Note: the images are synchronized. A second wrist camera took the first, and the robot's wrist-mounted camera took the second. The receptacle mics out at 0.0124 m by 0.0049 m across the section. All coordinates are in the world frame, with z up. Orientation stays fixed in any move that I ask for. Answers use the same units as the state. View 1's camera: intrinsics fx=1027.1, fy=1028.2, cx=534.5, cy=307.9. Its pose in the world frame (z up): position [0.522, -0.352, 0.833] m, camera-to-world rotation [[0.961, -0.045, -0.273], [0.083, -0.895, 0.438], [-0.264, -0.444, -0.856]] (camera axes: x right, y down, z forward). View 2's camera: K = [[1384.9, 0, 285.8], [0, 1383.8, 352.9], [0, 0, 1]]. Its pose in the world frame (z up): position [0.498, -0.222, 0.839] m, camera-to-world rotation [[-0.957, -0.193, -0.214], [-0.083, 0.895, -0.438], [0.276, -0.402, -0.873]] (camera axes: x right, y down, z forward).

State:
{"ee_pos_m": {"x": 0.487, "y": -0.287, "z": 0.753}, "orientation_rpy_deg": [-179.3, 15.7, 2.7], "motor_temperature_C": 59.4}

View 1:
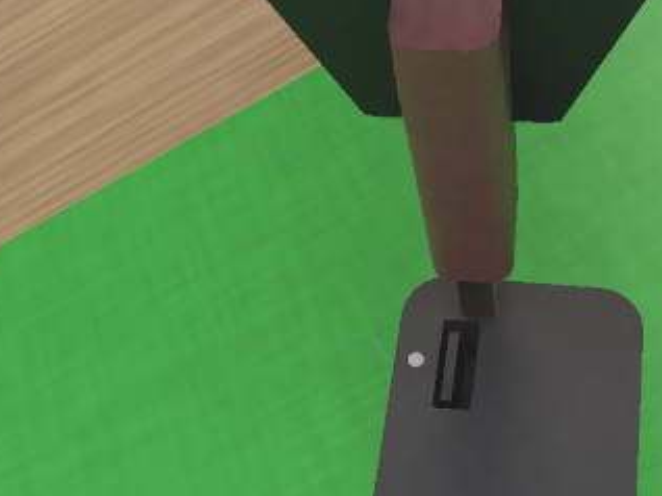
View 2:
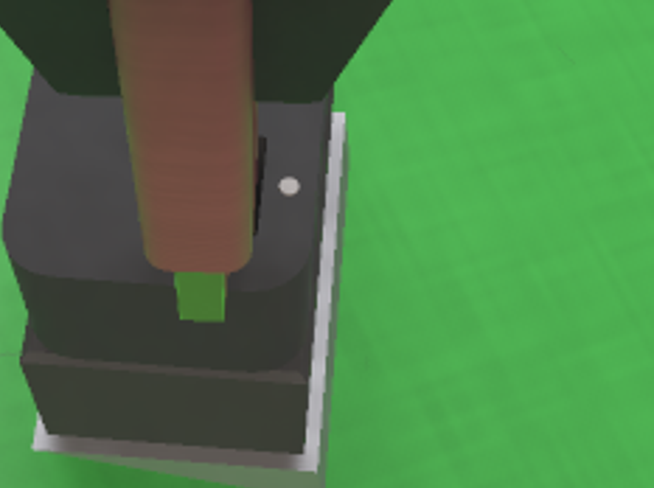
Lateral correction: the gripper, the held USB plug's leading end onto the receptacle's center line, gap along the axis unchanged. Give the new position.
{"x": 0.485, "y": -0.299, "z": 0.754}
